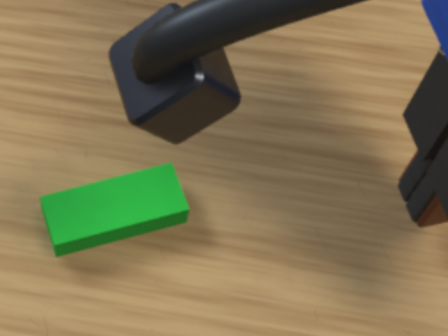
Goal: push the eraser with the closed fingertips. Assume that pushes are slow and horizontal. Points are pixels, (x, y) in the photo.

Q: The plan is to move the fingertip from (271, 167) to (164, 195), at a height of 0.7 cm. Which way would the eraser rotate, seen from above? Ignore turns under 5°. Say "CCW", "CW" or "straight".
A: straight
